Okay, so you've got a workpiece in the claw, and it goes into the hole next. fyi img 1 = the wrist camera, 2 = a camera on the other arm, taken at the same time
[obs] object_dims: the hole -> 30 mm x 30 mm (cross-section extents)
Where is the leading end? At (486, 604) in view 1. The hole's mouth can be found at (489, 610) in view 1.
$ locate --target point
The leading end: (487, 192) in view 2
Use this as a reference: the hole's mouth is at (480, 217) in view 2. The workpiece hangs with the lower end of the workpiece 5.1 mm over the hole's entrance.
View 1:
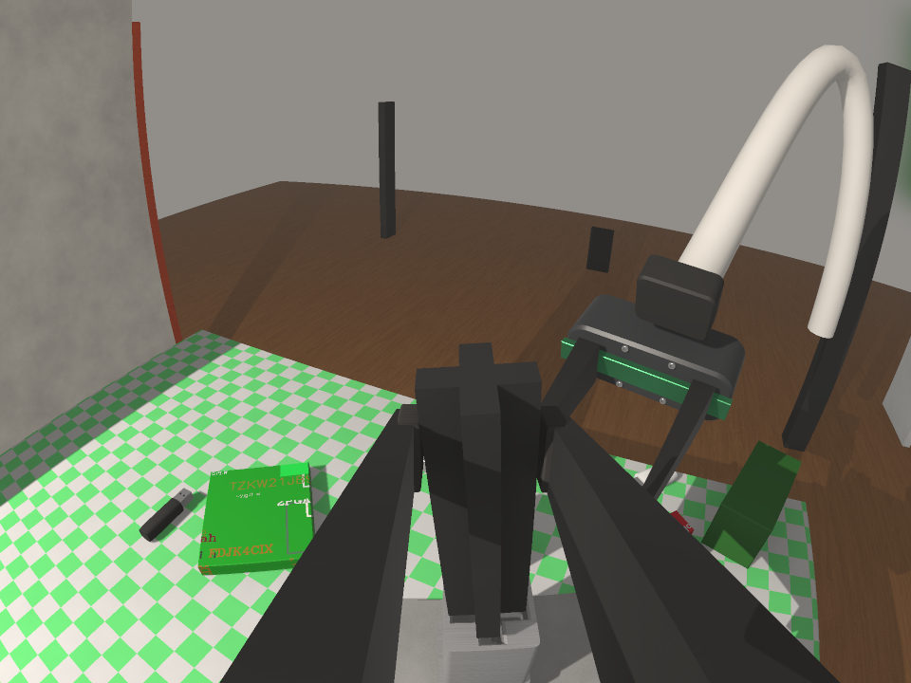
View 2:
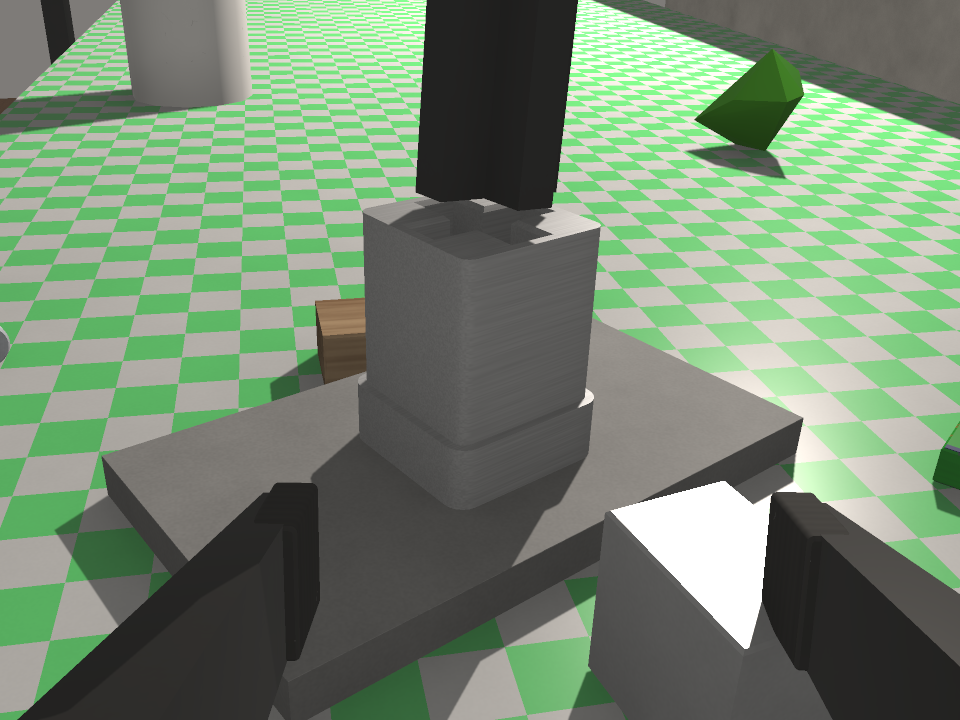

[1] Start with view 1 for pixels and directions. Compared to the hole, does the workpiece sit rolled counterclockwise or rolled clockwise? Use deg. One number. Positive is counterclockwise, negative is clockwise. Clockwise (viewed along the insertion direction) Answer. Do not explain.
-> -2

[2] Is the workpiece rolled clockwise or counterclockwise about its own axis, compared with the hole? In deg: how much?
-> Clockwise, 2 degrees

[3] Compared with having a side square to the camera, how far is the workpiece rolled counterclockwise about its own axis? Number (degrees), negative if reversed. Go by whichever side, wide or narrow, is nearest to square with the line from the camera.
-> 1

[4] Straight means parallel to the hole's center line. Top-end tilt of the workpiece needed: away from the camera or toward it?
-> The top end needs tilting 3° away from the camera.

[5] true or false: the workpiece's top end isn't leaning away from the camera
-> true

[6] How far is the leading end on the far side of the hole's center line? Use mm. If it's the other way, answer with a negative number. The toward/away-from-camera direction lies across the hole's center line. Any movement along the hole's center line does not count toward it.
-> -0.3

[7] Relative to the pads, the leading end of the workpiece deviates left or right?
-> Right

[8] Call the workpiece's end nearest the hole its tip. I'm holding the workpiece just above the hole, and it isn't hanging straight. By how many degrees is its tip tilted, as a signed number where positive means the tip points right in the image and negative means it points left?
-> 5°

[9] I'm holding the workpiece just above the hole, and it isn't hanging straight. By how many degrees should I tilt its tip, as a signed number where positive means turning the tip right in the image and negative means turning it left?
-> -5°
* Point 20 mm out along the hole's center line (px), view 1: (494, 584)
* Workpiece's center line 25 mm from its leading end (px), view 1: (485, 571)
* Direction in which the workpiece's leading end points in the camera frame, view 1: [0.07, 0.86, 0.51]
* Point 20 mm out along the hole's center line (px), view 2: (484, 119)
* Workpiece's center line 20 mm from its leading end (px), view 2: (496, 91)
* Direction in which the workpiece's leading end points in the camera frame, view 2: [-0.08, 0.92, 0.37]
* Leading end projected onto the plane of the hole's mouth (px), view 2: (486, 216)
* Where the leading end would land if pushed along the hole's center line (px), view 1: (485, 610)
